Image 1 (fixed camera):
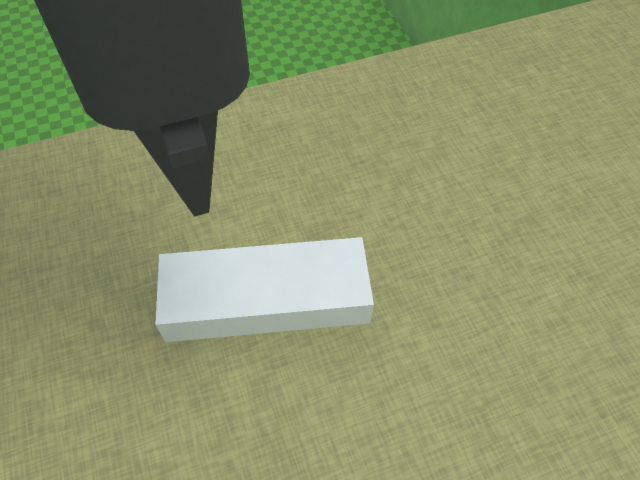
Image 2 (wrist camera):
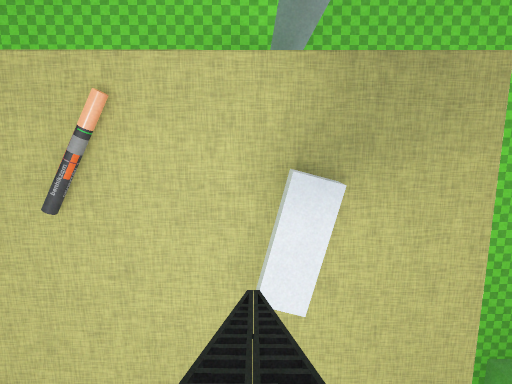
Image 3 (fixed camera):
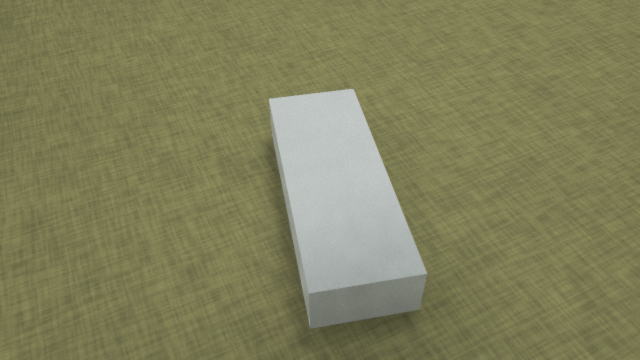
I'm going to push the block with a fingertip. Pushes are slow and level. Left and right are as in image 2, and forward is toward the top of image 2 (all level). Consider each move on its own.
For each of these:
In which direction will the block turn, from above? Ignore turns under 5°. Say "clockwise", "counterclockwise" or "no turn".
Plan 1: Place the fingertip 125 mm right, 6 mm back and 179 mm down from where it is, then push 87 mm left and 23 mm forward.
counterclockwise
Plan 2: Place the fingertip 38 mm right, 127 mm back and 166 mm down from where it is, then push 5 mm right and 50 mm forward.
no turn
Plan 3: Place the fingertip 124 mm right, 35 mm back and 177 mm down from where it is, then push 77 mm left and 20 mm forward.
counterclockwise
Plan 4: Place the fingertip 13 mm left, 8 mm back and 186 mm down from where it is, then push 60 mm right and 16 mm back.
clockwise
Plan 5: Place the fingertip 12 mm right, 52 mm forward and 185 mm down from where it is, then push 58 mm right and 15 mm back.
clockwise
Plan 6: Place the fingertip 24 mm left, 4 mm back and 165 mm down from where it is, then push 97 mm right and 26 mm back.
clockwise
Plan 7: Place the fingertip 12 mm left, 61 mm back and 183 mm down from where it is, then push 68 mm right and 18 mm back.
counterclockwise
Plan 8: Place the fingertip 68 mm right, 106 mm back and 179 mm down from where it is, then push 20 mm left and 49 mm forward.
clockwise
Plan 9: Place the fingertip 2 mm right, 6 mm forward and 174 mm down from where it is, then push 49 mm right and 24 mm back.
clockwise
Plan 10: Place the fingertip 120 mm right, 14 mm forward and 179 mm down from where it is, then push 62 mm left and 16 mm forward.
counterclockwise
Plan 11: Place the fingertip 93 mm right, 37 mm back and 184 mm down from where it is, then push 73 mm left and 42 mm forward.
counterclockwise
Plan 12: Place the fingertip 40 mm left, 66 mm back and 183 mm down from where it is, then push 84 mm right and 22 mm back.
counterclockwise
